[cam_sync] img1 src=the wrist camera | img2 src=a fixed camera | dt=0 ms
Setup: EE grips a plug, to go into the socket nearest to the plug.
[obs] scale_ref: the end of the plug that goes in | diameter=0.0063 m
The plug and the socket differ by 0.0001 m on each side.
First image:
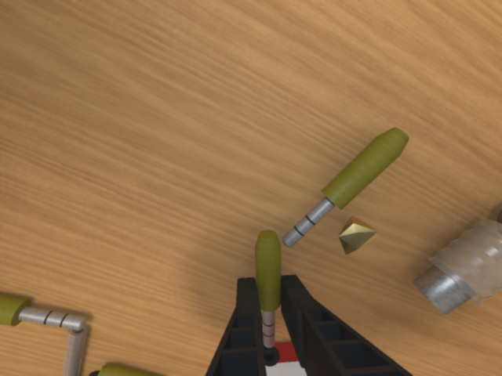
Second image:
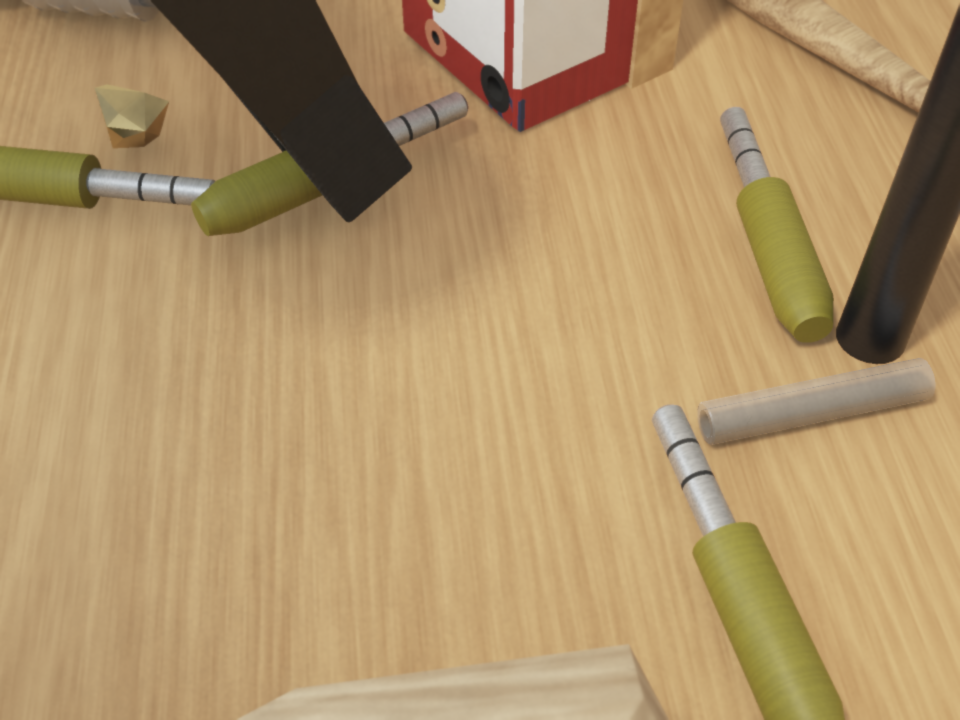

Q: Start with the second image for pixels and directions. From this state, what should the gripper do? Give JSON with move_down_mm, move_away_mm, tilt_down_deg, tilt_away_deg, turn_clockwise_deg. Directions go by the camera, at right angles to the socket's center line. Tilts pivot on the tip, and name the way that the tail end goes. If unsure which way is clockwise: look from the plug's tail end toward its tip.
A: {"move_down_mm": 0.0, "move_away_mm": 0.0, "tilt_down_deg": 0, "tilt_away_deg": 0, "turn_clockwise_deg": 0}
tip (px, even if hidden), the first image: [269, 343]
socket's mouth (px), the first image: [269, 355]
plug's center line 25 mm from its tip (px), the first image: [268, 309]
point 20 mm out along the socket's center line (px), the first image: [268, 329]
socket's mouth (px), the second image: [494, 88]
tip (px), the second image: [463, 102]
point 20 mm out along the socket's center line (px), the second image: [426, 118]
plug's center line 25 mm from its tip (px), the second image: [375, 141]
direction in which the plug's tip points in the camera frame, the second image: [0.81, -0.45, 0.37]
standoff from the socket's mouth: 9.5 mm
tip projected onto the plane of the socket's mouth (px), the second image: [494, 88]
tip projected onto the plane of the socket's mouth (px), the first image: [269, 355]

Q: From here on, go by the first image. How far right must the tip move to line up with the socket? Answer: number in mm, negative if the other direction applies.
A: 0.0
